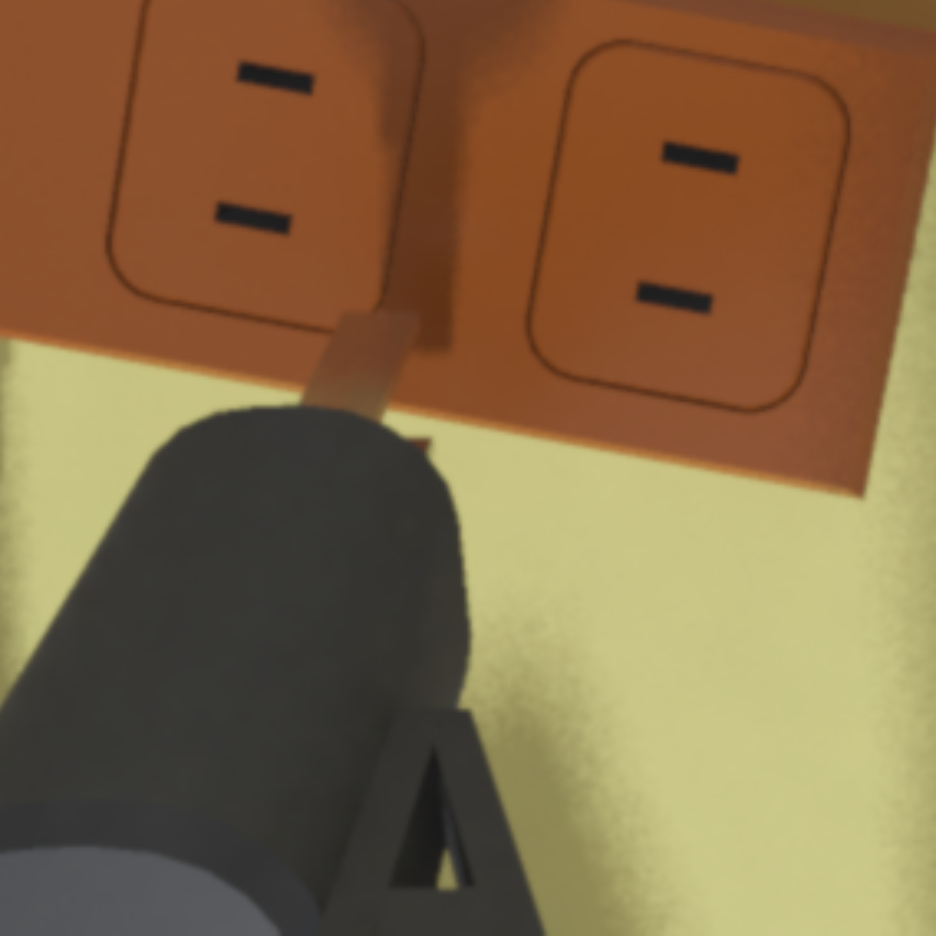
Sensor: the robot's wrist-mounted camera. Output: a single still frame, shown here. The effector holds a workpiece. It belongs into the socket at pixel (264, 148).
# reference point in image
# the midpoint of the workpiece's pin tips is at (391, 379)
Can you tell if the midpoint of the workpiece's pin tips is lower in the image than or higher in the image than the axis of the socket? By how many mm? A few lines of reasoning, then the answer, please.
Tip at (391, 379), socket at (264, 148)
Gap along the axis ≈ 4.7 mm
Pushed straight in, it lands at (408, 352)
Its miss has a component of 203.0 px toward the bottom of the picture
Scale that way ≈ 11.15 px/mm
Offset = 203.0 / 11.15 = 18.2 mm
=> 18.2 mm lower

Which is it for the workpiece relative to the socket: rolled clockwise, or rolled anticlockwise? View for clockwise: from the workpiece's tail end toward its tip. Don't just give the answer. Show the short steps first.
Across its tip, its midline runs from (353, 379) to (428, 378)
Matched to the socket, that would run from (353, 373) to (428, 384)
So it's rolled about 11° anticlockwise
=> anticlockwise

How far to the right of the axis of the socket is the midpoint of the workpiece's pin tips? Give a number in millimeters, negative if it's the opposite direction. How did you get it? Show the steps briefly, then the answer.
Tip at (391, 379), socket at (264, 148)
Gap along the axis ≈ 4.7 mm
Pushed straight in, it lands at (408, 352)
Its miss has a component of 138.6 px to the right
Scale that way ≈ 11.42 px/mm
Offset = 138.6 / 11.42 = 12.1 mm
=> 12.1

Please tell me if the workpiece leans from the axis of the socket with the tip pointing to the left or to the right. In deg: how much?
1 degree left

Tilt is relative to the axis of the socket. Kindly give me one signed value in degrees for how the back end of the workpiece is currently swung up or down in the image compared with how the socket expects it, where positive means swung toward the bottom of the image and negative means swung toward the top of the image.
+13°

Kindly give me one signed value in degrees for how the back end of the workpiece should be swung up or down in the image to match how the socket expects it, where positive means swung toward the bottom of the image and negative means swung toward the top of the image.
-13°
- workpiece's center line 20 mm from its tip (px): (307, 578)
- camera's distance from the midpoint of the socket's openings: 13.7 cm
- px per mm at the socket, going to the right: 11.5
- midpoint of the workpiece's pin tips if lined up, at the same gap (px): (241, 167)
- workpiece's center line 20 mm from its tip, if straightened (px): (297, 522)
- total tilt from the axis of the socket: 13 degrees
